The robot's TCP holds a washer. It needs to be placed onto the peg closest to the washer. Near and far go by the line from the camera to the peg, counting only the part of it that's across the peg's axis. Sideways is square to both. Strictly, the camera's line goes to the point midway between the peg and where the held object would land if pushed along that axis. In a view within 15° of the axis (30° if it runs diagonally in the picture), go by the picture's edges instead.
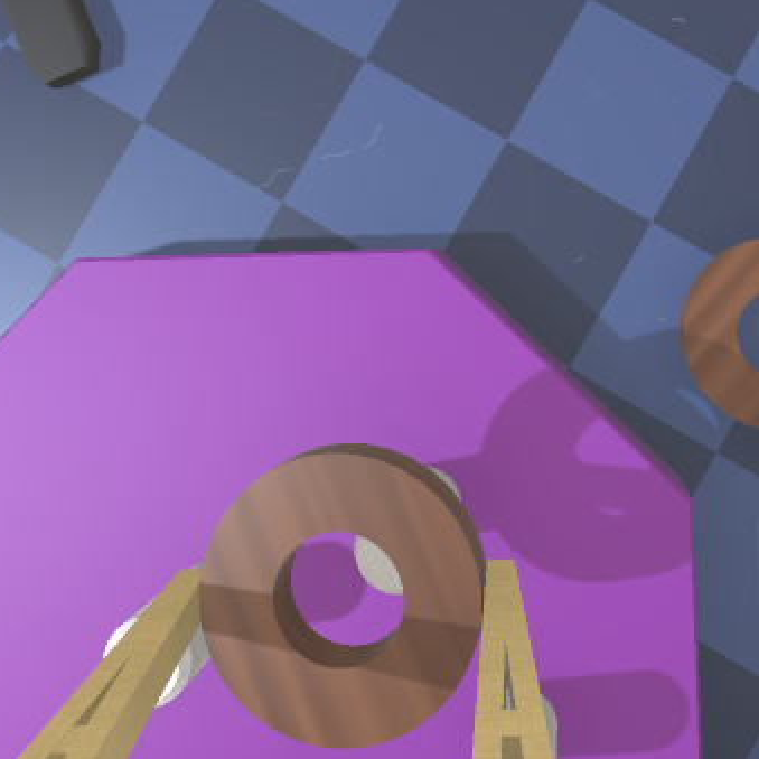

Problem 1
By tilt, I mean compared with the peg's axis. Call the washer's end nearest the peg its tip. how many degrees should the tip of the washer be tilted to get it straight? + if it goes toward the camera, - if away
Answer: -2°

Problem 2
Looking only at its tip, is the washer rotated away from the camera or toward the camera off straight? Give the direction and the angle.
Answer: Toward the camera, 2°

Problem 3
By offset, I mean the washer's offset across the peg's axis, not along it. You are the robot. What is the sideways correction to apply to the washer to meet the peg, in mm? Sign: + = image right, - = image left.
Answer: +3.9 mm

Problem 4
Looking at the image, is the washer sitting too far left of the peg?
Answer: Yes

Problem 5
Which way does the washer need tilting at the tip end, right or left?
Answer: Left

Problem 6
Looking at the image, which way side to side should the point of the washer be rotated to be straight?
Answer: Left

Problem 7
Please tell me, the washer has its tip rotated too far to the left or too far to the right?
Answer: Too far to the right.
